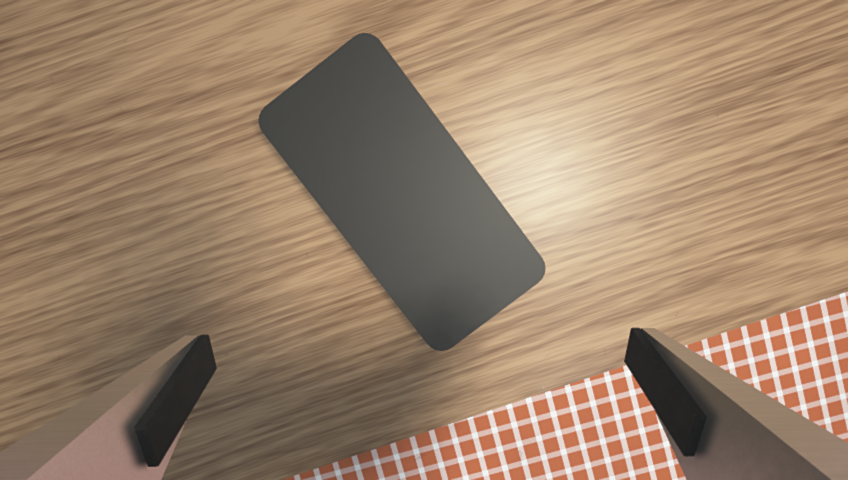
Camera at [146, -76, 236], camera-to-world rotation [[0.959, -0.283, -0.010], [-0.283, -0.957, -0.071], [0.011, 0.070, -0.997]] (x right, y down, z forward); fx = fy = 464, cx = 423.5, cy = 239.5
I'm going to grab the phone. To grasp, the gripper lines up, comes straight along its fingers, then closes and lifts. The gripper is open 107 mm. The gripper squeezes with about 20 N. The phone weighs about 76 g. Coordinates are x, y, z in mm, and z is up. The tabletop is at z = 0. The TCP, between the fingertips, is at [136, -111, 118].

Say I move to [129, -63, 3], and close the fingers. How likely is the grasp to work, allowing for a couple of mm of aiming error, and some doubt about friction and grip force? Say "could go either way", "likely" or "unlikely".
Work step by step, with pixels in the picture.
Open fingertips: [272, 193] and [486, 191]
Their height above the table: 3 mm
Way in: a finger hits the phone at [492, 205].
Answer: unlikely

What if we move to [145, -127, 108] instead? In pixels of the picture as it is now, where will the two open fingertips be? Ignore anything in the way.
[278, 386] and [655, 379]

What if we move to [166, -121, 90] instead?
[351, 328] and [684, 322]

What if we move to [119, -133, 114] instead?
[188, 441] and [581, 434]

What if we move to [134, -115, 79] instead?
[262, 328] and [572, 323]
